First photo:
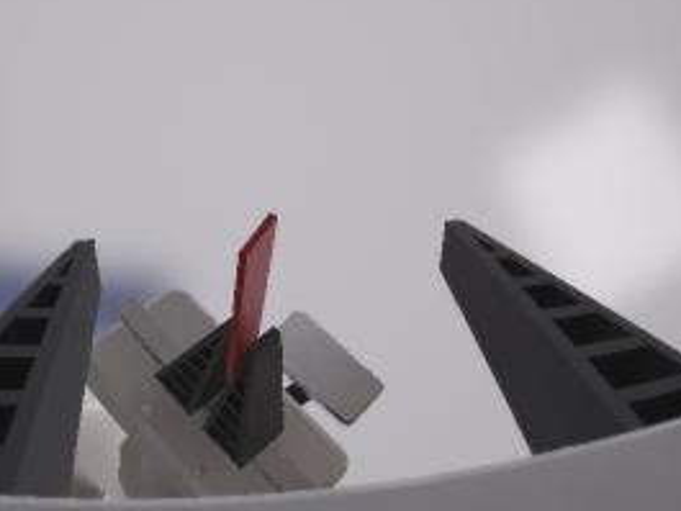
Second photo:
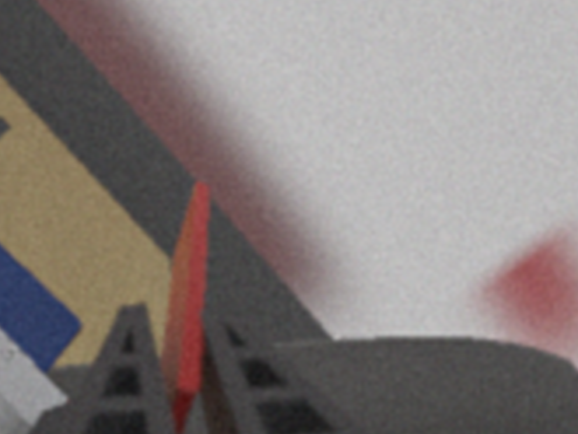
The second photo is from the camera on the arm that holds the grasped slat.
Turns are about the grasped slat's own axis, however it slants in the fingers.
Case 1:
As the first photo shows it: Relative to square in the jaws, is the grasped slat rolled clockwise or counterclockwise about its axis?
counterclockwise
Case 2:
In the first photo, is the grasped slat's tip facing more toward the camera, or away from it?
toward
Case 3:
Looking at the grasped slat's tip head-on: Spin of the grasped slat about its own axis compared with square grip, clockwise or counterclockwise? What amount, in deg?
counterclockwise, 15°
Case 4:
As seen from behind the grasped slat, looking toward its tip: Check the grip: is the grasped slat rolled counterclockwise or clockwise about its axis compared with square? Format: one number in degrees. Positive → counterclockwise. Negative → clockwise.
-15
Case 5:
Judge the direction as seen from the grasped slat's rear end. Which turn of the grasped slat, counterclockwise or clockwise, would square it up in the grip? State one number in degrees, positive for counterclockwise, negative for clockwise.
+15
